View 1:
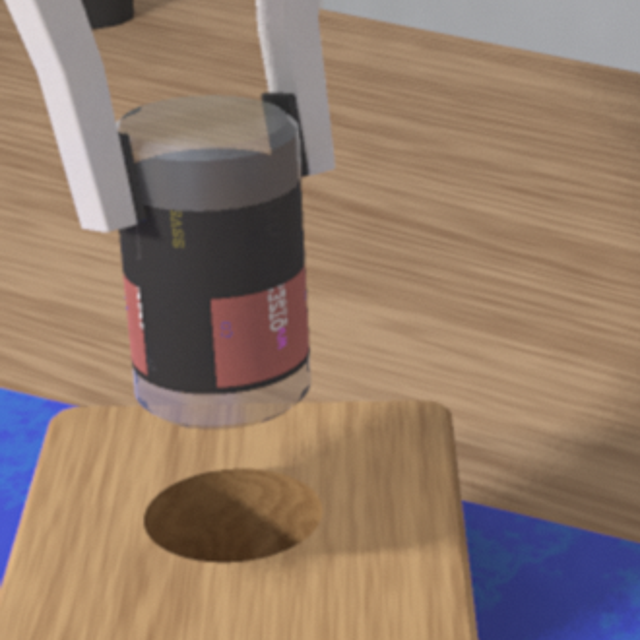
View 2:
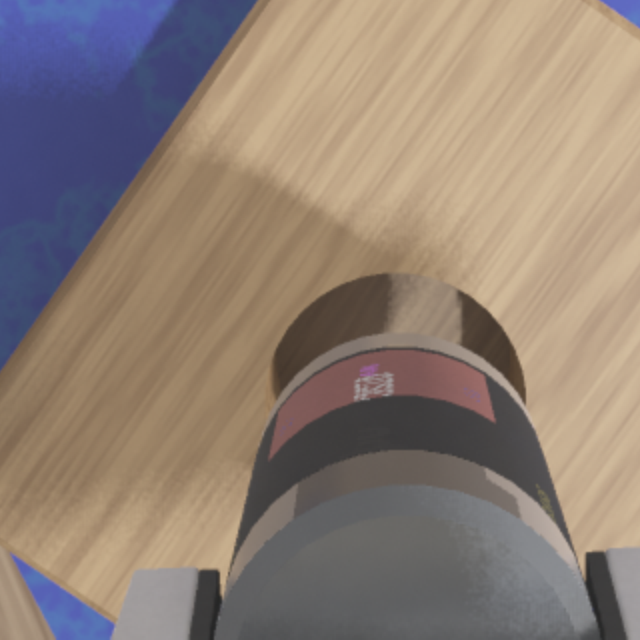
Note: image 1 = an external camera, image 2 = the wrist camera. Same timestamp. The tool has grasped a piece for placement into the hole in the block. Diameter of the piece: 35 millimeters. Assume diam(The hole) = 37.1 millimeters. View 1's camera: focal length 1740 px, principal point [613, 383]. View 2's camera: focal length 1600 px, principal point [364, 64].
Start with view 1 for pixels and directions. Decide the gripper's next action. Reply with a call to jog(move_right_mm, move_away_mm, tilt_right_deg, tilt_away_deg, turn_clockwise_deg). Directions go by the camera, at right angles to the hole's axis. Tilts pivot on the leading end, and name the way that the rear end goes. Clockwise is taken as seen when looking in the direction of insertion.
jog(0.4, -0.5, 1, -2, 0)
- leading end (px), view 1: [224, 393]
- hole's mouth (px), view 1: [233, 513]
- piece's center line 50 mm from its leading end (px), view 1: [207, 160]
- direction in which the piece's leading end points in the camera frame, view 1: [-0.03, 0.89, 0.45]
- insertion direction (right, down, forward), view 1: [-0.05, 0.88, 0.47]
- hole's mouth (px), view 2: [395, 402]
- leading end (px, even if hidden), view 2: [399, 467]
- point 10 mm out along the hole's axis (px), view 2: [396, 422]
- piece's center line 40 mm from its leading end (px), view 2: [404, 602]
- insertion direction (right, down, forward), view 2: [0.01, -0.05, 1.00]
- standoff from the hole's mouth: 28.6 mm
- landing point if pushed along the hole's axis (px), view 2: [396, 407]
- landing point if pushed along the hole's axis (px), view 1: [231, 512]

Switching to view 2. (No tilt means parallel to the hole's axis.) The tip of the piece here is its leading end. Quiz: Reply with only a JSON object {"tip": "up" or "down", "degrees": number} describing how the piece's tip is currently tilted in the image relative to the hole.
{"tip": "up", "degrees": 2}

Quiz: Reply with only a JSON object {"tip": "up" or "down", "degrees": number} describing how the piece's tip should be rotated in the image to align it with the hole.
{"tip": "down", "degrees": 2}
